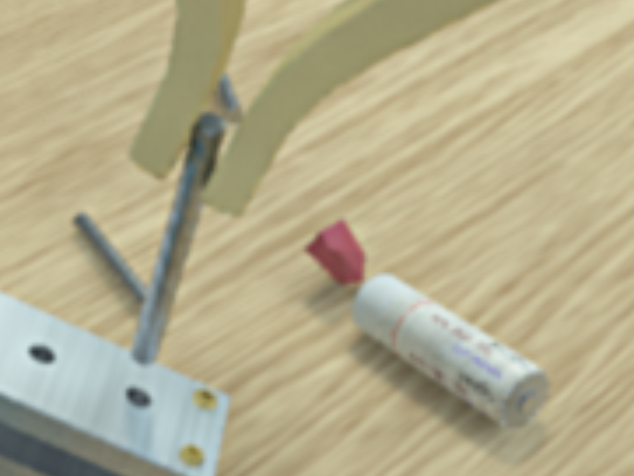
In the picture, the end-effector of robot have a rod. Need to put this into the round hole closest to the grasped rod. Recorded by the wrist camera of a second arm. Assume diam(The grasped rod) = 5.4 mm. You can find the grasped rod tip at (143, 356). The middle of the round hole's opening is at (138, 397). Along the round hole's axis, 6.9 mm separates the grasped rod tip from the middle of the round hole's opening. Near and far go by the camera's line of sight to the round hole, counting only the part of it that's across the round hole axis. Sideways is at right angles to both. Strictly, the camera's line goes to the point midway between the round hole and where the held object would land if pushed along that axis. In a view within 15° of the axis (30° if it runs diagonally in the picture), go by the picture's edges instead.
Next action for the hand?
Tilt the rod's rear end 8.4 deg right and 11.8 deg away from the camera, pivoting on its tip. Move the rod 3 mm right and 3 mm toward the camera. Then slide it straight in.
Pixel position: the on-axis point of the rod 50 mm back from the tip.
(200, 160)
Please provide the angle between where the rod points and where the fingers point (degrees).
14.5 deg
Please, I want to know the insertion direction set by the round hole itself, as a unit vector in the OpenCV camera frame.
[-0.35, 0.66, 0.66]
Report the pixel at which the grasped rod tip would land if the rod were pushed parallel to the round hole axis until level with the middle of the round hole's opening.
(129, 380)
